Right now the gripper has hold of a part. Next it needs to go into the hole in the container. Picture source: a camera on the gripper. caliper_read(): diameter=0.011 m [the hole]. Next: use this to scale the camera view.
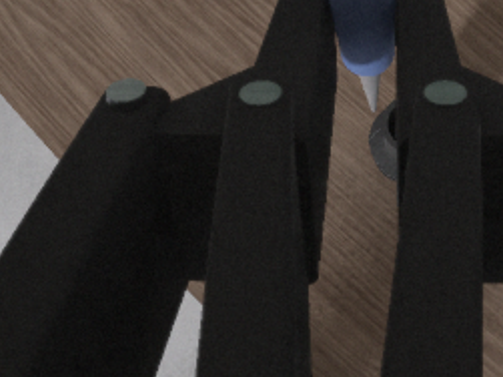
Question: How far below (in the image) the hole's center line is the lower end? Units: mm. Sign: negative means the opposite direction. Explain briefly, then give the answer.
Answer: Lower end at [373, 109], hole at [410, 123]
Gap along the axis ≈ 0.2 mm
Pushed straight in, it lands at [373, 109]
Its miss has a component of 13.7 px up in the image
Scale that way ≈ 4.23 px/mm
Offset = 13.7 / 4.23 = 3.2 mm
So: -3.2
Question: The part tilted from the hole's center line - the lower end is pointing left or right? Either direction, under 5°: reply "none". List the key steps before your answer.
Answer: Lower end at [373, 109]
50 mm back along its center line: [367, 50]
If it were straight, that would be at [367, 78]
The difference has a component of 0.4 px right
At about 5.69 px/mm, that's 0.4 / 5.69 = 0.1 mm
Its top leans asin(0.1 / 50) = 0° that way
So: none
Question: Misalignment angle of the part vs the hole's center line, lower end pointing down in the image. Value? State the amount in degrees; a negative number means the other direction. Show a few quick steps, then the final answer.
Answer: Lower end at [373, 109]
50 mm back along its center line: [367, 50]
If it were straight, that would be at [367, 78]
The difference has a component of 29.0 px up in the image
At about 5.6 px/mm, that's 29.0 / 5.6 = 5.2 mm
Its top leans asin(5.2 / 50) = 6° that way, so its lower end points down in the image
So: +6
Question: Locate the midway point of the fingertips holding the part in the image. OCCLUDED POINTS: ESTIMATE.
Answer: [365, 18]
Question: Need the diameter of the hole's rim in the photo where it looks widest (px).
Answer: 47
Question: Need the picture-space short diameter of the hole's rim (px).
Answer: 46
